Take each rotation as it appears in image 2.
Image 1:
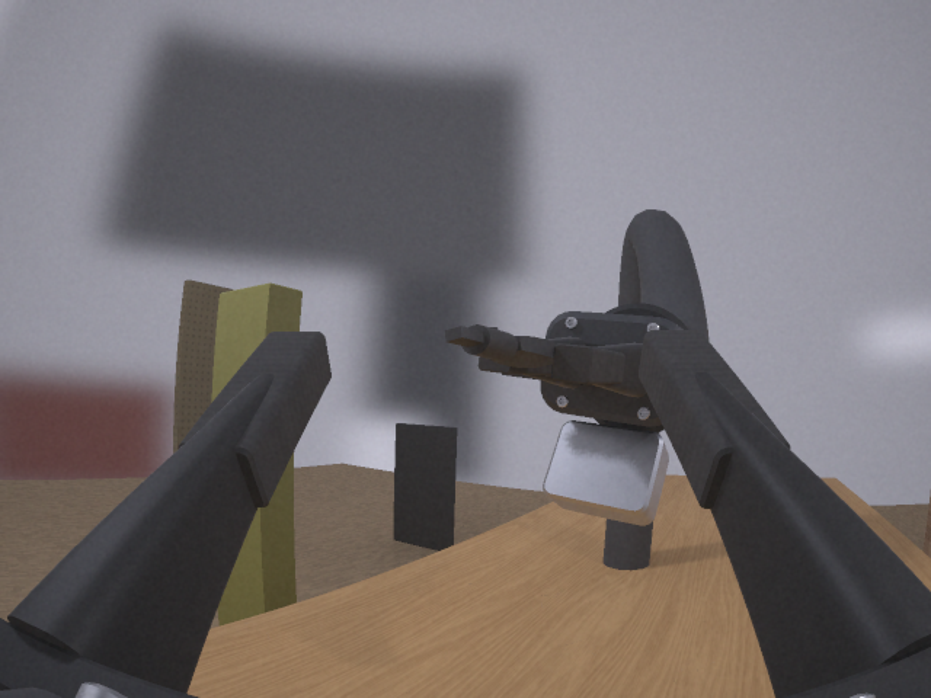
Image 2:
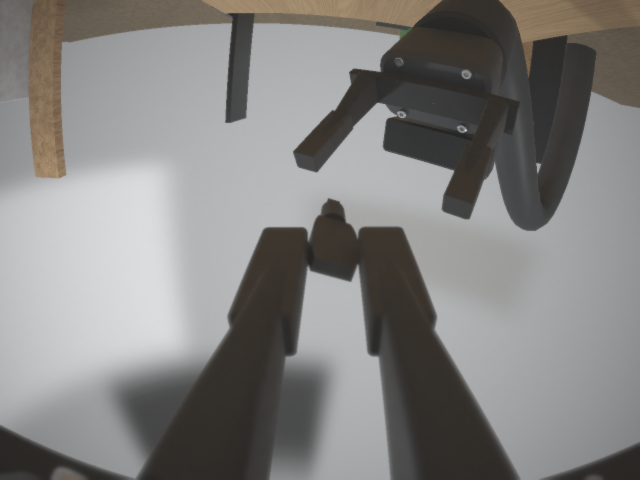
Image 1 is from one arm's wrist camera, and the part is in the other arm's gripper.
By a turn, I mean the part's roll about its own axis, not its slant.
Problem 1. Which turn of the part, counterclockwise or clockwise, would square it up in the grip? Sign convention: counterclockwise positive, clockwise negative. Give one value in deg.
18
